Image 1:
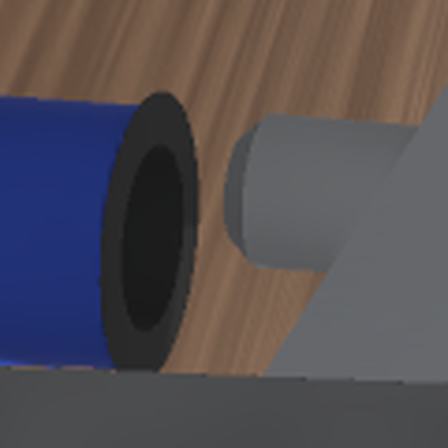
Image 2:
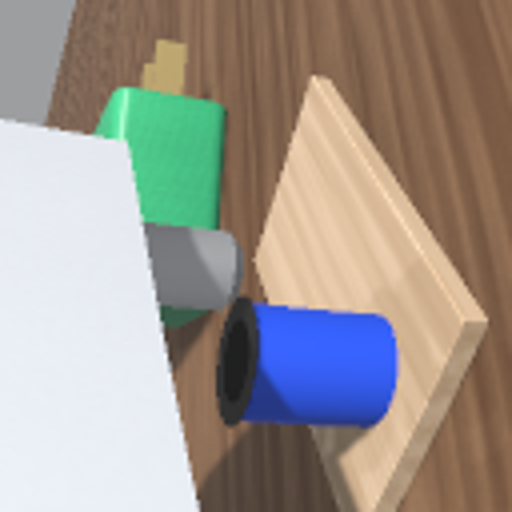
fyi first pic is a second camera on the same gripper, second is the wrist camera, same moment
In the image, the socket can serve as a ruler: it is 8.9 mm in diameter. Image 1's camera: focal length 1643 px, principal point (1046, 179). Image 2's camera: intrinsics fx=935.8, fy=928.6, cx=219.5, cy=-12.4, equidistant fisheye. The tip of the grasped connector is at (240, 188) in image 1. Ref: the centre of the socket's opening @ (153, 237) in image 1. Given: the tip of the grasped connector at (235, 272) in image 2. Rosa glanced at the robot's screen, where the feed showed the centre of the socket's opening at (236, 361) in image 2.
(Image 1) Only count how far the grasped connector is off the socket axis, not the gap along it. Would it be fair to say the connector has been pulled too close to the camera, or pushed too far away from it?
pushed

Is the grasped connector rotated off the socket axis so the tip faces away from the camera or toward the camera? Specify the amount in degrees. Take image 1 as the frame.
1° away

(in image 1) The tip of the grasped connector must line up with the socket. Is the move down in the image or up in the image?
Down

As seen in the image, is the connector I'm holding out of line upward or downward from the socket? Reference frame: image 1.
upward

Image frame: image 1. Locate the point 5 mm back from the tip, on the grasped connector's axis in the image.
(341, 196)

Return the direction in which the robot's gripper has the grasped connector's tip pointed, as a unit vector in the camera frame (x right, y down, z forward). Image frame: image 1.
[-0.98, -0.08, -0.19]

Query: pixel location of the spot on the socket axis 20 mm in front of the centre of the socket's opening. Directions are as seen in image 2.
(37, 337)

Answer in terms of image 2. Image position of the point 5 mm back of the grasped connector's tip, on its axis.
(187, 267)

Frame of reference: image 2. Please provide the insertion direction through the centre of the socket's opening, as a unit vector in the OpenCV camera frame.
[0.96, 0.19, 0.21]

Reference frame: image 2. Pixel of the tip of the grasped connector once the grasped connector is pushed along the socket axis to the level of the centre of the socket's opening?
(248, 273)

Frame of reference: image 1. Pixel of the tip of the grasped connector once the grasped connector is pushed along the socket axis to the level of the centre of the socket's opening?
(211, 186)

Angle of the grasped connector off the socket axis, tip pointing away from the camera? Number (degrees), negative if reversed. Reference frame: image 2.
0
